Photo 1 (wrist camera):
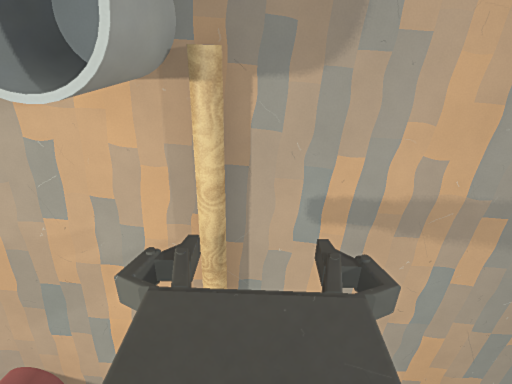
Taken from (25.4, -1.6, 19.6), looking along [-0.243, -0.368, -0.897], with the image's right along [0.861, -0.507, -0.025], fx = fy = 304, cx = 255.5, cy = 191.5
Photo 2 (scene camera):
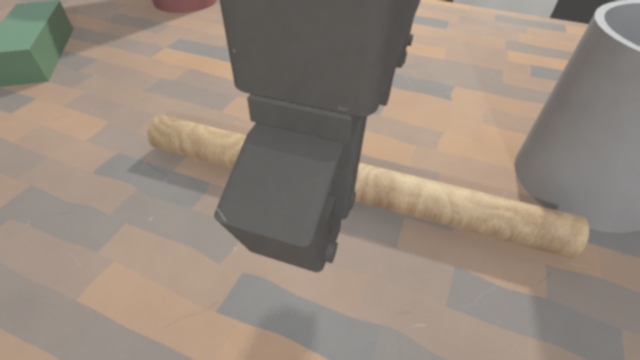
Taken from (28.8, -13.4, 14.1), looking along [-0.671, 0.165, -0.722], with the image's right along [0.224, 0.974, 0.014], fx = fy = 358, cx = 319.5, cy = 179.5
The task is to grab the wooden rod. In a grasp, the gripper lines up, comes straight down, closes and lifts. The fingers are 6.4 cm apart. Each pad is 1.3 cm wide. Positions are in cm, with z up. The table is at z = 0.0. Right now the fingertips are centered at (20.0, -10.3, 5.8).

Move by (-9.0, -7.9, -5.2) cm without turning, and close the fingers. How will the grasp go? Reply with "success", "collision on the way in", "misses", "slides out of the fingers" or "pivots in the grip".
success

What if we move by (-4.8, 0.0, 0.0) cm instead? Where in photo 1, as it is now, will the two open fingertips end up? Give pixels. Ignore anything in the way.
(133, 277) and (241, 281)

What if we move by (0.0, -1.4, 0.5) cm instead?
(213, 268) and (328, 272)

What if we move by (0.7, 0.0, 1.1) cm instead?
(207, 251) and (331, 256)

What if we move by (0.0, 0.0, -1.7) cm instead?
(205, 227) and (311, 231)

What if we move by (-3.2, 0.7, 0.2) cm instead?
(146, 260) and (259, 264)

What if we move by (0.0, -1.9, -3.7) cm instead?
(226, 232) and (319, 235)

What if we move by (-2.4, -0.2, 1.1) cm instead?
(162, 276) and (280, 281)
